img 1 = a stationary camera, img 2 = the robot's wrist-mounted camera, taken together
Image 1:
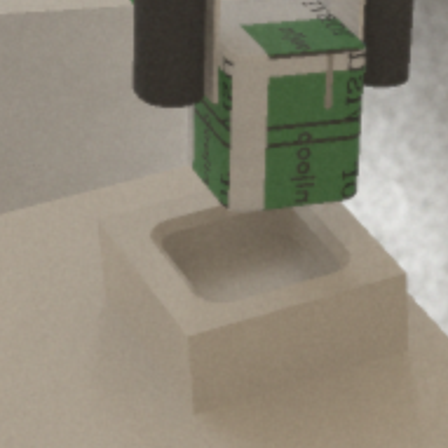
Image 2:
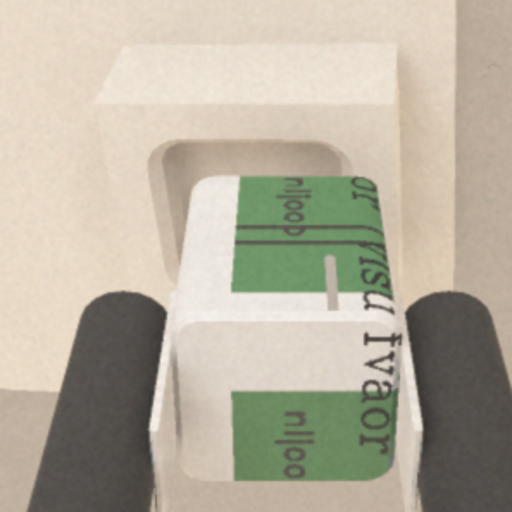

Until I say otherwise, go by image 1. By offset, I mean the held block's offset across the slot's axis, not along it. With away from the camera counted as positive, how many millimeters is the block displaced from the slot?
6.0 mm
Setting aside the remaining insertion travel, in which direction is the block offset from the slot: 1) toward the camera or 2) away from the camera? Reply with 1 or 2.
2
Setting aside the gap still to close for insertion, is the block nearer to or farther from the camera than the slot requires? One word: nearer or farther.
farther
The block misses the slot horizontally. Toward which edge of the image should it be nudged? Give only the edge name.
left
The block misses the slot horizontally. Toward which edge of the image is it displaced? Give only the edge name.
right
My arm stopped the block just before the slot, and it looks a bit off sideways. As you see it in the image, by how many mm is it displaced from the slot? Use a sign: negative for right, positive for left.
-4.9 mm
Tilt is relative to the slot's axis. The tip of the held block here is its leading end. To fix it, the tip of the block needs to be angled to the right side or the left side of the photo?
It needs to be angled to the right side.
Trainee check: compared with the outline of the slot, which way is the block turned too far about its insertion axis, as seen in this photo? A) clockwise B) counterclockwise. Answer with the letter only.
A
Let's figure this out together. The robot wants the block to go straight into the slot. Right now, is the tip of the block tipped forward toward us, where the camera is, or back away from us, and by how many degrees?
Forward toward us, 7 degrees.
